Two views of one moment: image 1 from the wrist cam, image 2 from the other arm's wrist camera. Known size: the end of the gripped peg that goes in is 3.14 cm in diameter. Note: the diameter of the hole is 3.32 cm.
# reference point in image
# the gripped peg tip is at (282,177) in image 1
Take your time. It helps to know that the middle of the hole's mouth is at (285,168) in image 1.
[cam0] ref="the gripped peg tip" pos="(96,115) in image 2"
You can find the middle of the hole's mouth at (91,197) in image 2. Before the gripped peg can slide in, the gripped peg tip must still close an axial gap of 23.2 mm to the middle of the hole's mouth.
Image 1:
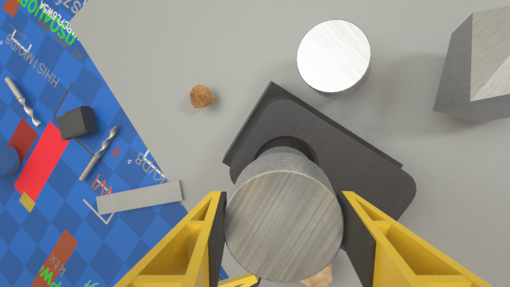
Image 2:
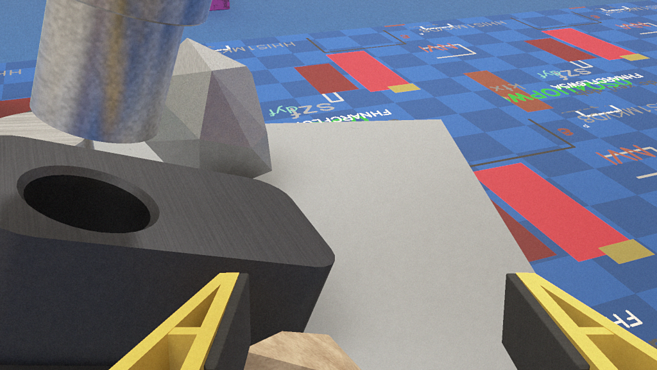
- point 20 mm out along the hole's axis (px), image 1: (289,179)
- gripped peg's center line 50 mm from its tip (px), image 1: (282,220)
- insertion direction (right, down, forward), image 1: [0.00, -0.22, 0.98]
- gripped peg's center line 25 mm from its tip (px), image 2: (116,21)
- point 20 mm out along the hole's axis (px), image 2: (110,130)
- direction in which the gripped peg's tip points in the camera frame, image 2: [-0.32, 0.87, 0.37]
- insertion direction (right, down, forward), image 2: [-0.36, 0.88, 0.31]
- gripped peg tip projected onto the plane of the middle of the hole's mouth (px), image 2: (74,194)
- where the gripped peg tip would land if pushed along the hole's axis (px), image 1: (279,164)
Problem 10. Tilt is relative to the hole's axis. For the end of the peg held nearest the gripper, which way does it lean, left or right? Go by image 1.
left
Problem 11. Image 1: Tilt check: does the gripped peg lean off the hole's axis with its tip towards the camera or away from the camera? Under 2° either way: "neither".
neither
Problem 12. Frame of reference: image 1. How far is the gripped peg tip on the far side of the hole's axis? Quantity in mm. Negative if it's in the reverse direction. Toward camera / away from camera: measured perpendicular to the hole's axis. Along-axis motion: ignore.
-3
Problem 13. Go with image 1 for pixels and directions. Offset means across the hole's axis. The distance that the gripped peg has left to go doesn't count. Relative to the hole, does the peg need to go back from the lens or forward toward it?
Back from the lens, 3 mm.
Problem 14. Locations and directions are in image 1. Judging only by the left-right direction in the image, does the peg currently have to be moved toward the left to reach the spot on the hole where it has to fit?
No
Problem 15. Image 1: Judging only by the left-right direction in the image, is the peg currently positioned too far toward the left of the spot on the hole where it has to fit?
Yes
